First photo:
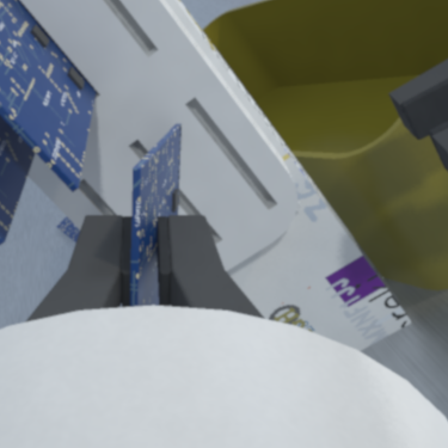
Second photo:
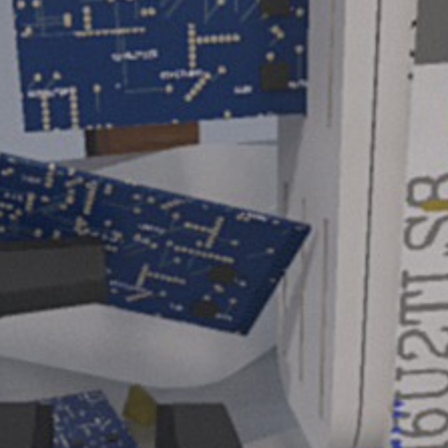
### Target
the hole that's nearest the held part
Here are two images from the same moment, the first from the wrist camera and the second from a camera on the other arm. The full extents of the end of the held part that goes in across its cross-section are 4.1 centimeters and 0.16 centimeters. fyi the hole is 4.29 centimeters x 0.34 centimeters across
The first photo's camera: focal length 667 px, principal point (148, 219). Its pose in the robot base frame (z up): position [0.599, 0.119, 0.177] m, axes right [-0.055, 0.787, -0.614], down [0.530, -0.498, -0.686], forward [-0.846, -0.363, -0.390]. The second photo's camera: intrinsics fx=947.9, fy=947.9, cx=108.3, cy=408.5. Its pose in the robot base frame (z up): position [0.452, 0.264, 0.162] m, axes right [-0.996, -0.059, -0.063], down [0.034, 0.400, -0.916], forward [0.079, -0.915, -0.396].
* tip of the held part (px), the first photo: (176, 194)
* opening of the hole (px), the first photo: (177, 194)
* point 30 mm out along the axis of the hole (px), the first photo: (183, 246)
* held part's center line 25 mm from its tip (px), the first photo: (163, 217)
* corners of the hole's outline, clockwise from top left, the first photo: (128, 145), (137, 139), (222, 239), (213, 245)
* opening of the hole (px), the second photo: (302, 294)
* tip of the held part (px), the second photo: (276, 285)
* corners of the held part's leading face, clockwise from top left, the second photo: (311, 225), (311, 231), (247, 336), (247, 331)
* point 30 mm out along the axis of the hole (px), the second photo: (168, 303)
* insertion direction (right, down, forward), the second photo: [1.00, -0.07, 0.00]
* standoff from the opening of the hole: 6 mm
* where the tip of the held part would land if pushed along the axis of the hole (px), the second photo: (303, 283)
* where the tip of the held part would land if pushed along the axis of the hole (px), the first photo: (175, 185)
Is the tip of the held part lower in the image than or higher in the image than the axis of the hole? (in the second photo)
higher
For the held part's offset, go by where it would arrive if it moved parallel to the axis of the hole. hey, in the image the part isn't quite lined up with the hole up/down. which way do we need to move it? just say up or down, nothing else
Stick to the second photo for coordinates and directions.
down
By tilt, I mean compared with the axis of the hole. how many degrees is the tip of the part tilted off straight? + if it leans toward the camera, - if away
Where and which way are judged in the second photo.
-5°
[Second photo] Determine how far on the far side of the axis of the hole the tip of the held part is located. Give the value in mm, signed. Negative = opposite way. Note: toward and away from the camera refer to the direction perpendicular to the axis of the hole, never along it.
-2
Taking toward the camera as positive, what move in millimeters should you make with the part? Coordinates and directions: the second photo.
-2 mm
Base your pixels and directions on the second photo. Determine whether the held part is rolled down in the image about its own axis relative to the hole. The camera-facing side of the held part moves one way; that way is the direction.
yes
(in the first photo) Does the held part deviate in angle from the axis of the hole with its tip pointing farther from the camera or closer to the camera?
farther
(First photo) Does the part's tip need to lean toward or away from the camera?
It needs to lean toward the camera.
